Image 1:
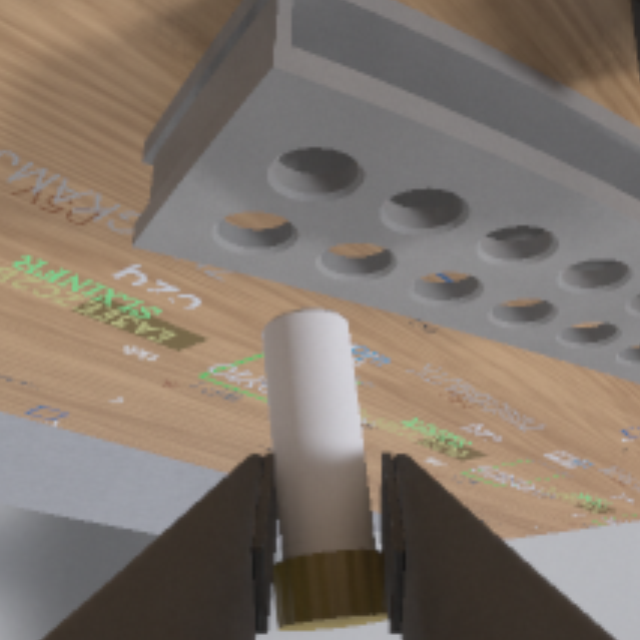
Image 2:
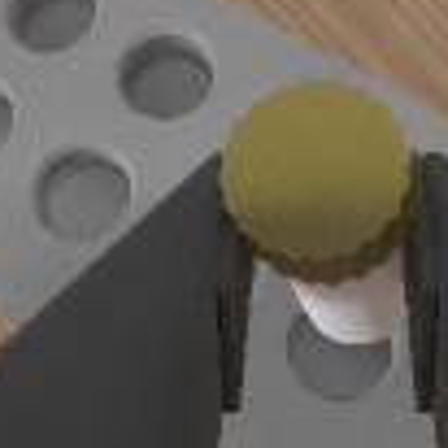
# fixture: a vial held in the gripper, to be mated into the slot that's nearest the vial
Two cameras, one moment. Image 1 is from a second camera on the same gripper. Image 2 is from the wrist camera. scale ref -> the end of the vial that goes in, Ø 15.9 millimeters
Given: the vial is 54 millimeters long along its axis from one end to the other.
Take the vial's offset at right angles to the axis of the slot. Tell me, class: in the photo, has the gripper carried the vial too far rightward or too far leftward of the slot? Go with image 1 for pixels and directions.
It has carried it too far leftward.
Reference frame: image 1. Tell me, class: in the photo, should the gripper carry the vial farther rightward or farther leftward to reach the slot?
It should carry it farther rightward.
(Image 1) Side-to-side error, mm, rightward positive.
-1.8 mm
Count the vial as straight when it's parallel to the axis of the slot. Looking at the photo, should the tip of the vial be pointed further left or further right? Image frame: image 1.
It should be pointed further right.
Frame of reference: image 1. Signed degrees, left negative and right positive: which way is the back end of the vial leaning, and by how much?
+6°
